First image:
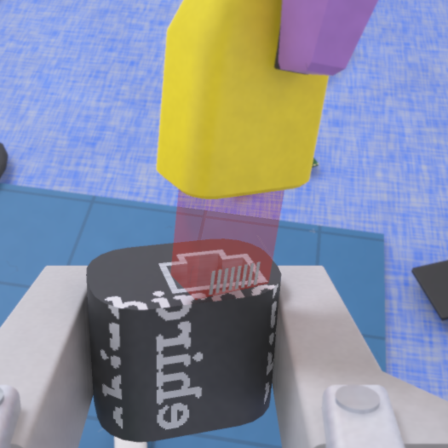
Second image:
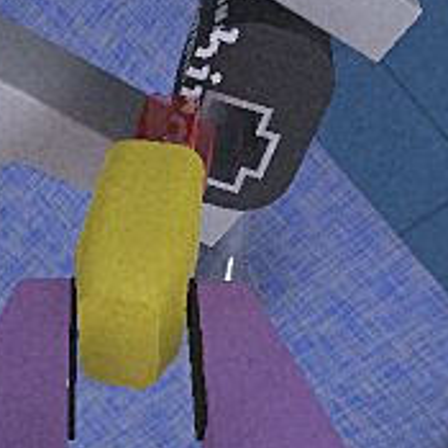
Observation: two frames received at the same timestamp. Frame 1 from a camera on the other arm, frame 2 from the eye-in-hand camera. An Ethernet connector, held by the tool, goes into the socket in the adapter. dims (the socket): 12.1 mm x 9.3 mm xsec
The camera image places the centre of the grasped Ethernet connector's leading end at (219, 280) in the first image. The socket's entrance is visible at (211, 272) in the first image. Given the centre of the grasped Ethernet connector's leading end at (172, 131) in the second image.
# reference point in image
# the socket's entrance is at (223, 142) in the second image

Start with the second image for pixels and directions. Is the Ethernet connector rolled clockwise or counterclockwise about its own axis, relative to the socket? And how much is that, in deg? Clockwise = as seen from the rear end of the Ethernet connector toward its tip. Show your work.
Across its tip, its midline runs from (139, 127) to (205, 134)
Matched to the socket, that would run from (140, 120) to (204, 141)
So it's rolled about 14° counterclockwise
Answer: 14° counterclockwise

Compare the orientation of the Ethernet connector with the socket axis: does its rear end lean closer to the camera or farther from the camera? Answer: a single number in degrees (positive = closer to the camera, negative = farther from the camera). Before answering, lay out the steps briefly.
If it were straight, the Ethernet connector would be seen about 31° from end-on
It's seen about 36° from end-on
Its rear end leans 36 - 31 = 5° farther from the camera, so its tip points closer to the camera
Answer: -5

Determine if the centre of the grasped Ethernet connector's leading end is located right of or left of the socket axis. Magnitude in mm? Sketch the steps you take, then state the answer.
Tip at (172, 131), socket at (223, 142)
Gap along the axis ≈ 2.8 mm
Pushed straight in, it lands at (174, 120)
Its miss has a component of 51.5 px left
Scale that way ≈ 7.46 px/mm
Offset = 51.5 / 7.46 = 6.9 mm
Answer: 6.9 mm left

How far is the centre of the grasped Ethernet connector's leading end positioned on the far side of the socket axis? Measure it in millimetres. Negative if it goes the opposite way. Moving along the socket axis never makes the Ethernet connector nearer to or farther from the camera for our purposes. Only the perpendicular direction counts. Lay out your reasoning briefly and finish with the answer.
The second image: tip at (172, 131), socket at (223, 142)
The first image: tip at (219, 280), socket at (211, 272)
Let g be the gap along the axis, d the offset away from the second image's camera, and s the offset to the right in the second image
s ≈ -6.9 mm
In the second image it looks -1.0 mm out along the axis: 0.53 g + 0.85 d + 0.04 s = -1.0
In the first image it looks -1.0 mm out along the axis: 0.88 g + 0.23 d + 0.42 s = -1.0
Solving: g = 2.8 mm, d = -2.6 mm
Answer: -2.6
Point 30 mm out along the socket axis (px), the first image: (219, 65)
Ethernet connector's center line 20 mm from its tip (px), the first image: (238, 139)
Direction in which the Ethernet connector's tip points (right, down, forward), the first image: [-0.11, 0.89, 0.45]
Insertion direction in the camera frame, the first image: [-0.03, 0.89, 0.45]
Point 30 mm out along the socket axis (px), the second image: (208, 287)
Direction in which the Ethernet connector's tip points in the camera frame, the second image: [0.21, -0.65, 0.73]
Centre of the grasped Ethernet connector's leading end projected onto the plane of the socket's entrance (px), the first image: (218, 298)

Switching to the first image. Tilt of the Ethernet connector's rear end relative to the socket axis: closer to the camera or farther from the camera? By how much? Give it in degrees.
0°

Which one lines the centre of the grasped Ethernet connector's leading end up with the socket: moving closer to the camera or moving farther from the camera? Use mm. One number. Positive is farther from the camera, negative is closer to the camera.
7.3

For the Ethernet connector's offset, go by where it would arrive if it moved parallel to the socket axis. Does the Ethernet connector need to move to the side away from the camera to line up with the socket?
Yes
